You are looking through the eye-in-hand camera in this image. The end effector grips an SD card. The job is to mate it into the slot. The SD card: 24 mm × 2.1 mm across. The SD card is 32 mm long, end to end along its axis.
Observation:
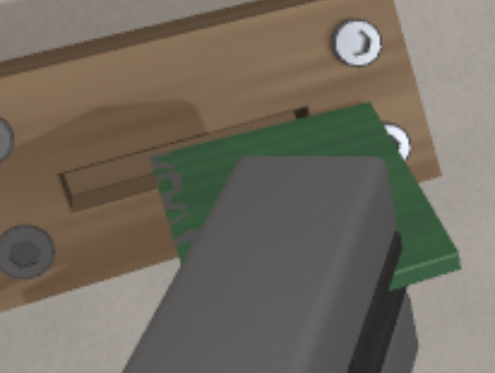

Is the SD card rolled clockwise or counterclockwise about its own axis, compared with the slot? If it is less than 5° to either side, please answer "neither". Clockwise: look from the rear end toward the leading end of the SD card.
neither

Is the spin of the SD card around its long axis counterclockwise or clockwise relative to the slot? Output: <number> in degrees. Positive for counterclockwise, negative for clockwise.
-1.4

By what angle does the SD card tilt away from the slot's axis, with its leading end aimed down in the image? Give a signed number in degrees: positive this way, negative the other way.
-22.6

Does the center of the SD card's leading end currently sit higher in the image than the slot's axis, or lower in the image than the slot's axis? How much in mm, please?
Higher, 2.3 mm

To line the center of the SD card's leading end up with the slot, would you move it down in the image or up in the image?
Down

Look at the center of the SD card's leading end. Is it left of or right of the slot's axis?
Right

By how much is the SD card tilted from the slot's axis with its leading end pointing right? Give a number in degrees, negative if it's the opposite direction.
-3.5

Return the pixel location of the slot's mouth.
(193, 158)

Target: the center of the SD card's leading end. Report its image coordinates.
(264, 134)

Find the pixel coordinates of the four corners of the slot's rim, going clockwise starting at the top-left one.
(58, 175), (306, 107), (317, 143), (72, 213)

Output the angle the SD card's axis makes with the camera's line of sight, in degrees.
31.1°

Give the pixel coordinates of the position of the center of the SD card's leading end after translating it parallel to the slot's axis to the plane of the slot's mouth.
(263, 134)

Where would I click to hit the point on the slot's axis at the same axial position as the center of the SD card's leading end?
(194, 159)
